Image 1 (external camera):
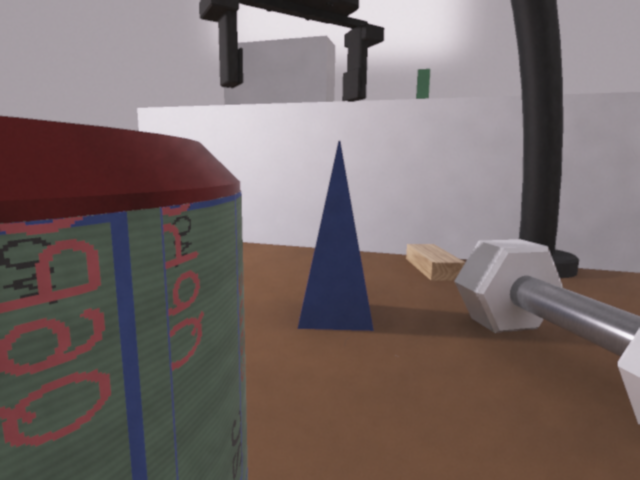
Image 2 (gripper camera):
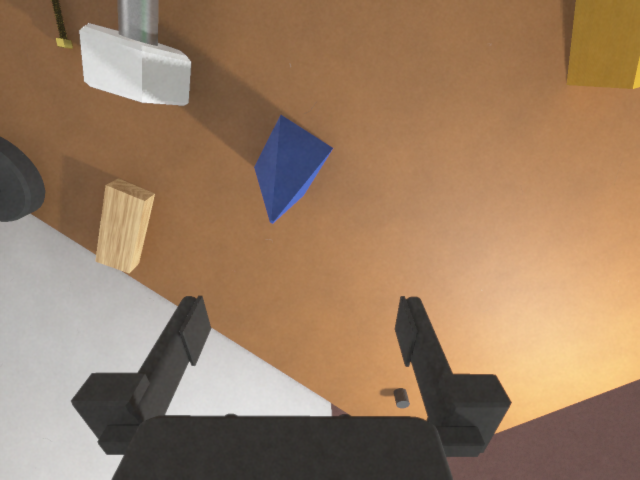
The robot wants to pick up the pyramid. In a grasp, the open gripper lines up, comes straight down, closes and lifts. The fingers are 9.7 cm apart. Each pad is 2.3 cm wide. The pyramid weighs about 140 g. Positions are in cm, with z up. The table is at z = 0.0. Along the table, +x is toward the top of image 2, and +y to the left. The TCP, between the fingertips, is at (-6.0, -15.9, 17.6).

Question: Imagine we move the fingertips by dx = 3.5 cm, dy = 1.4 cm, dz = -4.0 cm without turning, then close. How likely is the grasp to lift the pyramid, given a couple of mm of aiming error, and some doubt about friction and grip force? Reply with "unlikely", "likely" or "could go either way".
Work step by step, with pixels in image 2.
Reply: Open fingertips: (195, 217) and (365, 217)
Their height above the table: 13.6 cm
Way in: clear.
The fingers overlap it by 0.3 cm from their tips.
Width at the pads: 0.3 cm
Once gripped, the pads press on it about 15° from head-on.
Weight: about 140 g
Center of mass: (289, 168), 0.0 cm horizontally from the middle of where it's gripped
The pads can hold that.
Answer: likely
